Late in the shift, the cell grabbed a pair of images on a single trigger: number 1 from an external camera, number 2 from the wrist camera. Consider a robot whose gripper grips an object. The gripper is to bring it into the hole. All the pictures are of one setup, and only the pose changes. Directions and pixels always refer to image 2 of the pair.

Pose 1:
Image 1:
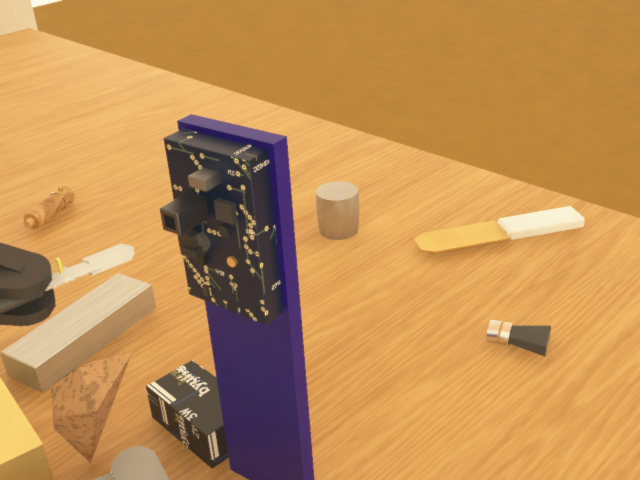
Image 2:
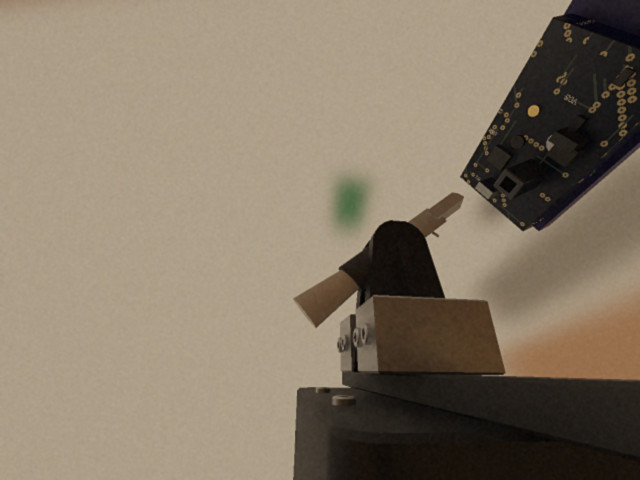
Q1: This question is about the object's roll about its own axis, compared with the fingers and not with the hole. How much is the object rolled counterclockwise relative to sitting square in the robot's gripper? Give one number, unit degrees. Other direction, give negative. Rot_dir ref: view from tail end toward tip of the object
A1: 21

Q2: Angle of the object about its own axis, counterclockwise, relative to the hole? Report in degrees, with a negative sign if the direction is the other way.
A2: 9

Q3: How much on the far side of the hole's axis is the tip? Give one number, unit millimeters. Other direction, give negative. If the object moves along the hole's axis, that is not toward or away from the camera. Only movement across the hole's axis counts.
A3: 2.4
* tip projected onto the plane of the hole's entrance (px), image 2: (499, 180)

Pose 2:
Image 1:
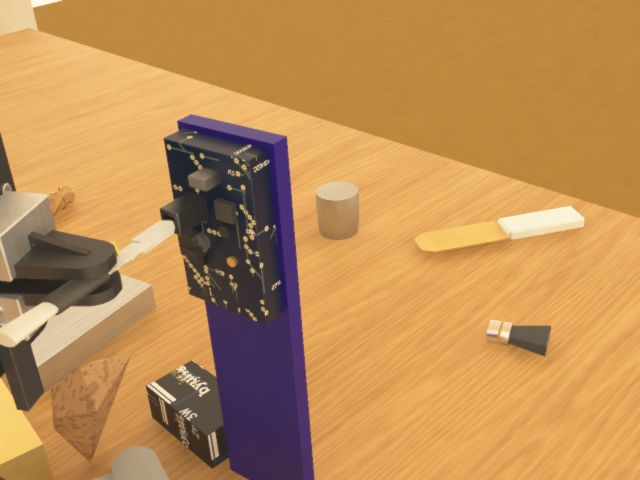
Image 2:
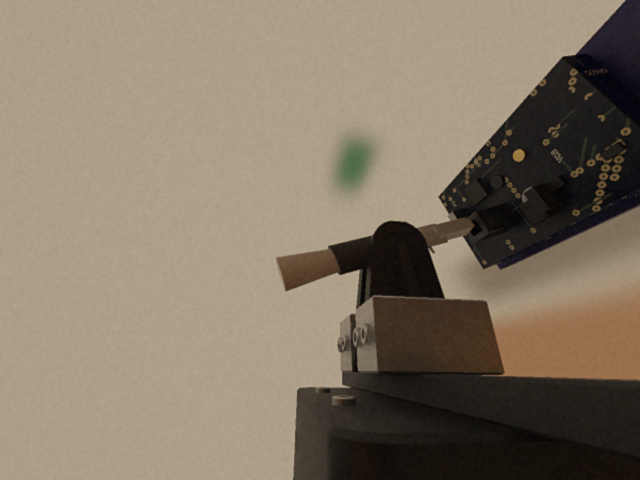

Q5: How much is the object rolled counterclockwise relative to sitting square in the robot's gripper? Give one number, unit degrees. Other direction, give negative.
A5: 12

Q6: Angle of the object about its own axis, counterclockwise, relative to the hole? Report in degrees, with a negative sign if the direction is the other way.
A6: 12

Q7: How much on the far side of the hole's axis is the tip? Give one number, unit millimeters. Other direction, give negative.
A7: 0.5
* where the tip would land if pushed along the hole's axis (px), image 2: (471, 224)

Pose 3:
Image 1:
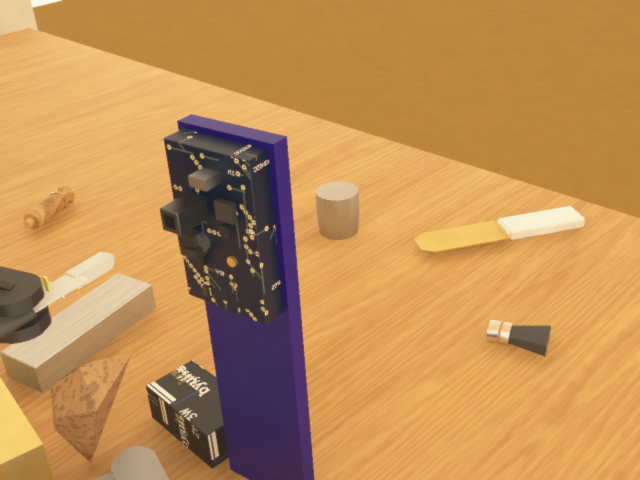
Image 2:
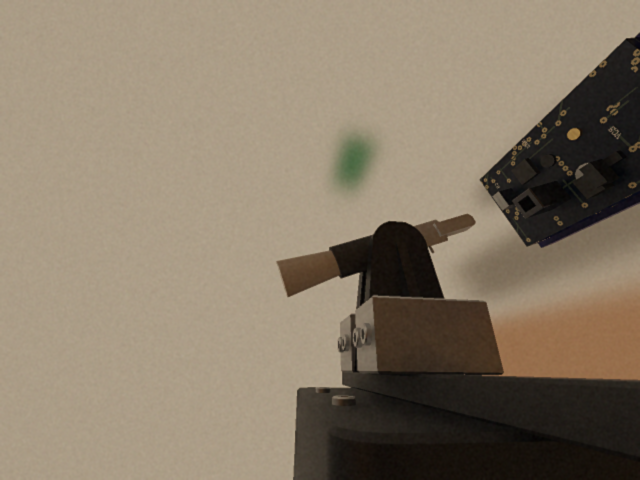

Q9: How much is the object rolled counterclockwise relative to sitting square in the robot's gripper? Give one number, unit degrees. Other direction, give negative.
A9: 0

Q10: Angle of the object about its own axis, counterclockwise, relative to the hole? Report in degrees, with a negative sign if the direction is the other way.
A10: 0

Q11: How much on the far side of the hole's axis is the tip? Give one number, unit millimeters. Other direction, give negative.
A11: 0.0
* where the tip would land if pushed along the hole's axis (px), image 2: (526, 203)

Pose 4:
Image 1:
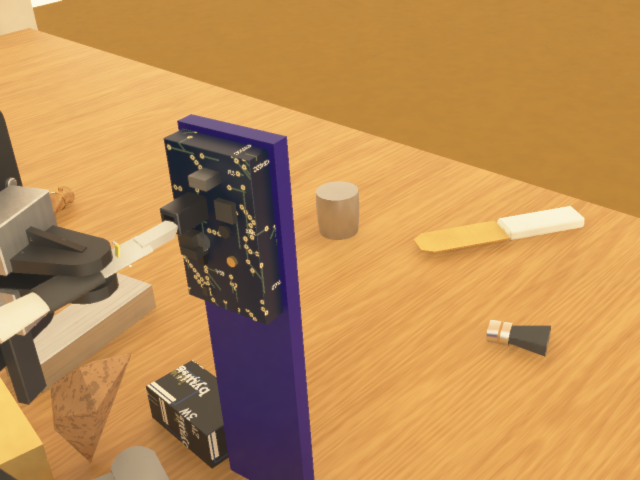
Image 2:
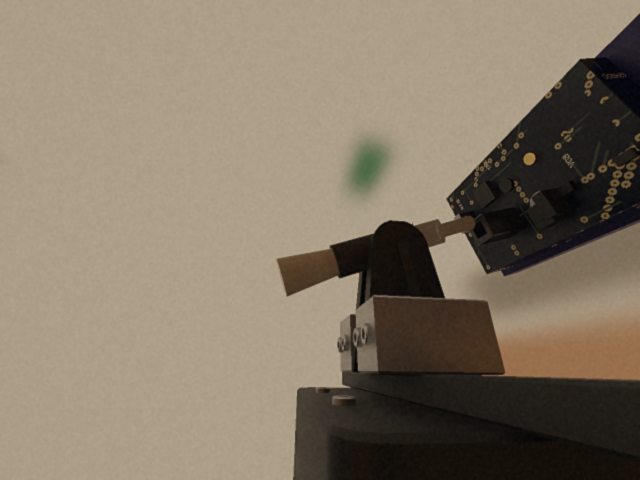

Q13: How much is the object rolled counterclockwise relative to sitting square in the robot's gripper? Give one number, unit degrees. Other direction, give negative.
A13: -19

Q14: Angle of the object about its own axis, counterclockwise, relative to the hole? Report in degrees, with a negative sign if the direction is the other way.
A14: -19

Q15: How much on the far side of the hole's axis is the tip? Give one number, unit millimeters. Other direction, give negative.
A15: 1.1
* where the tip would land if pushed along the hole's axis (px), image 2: (474, 221)

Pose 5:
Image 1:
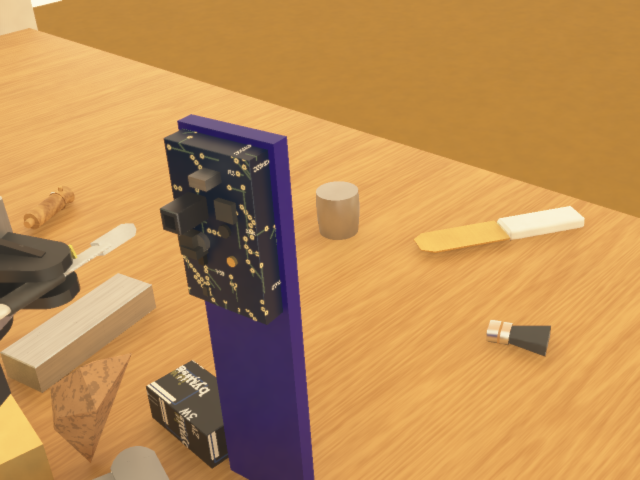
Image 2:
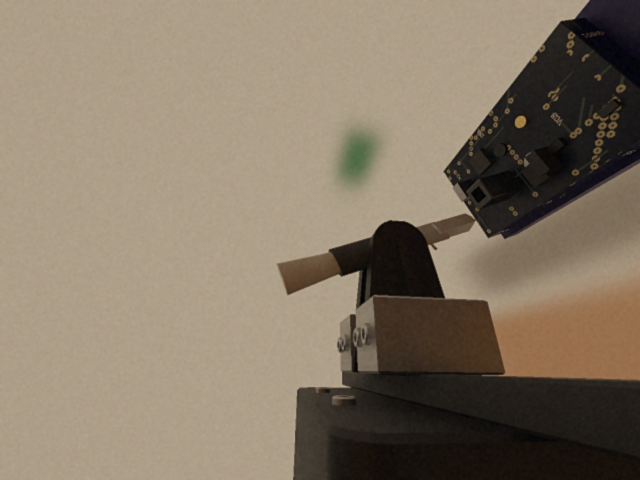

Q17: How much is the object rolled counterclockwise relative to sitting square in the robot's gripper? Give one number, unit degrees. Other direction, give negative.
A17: 19

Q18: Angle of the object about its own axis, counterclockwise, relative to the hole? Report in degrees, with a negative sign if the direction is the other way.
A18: 19

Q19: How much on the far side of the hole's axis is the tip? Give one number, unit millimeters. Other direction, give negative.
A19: -2.8
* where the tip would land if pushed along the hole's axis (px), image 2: (491, 214)
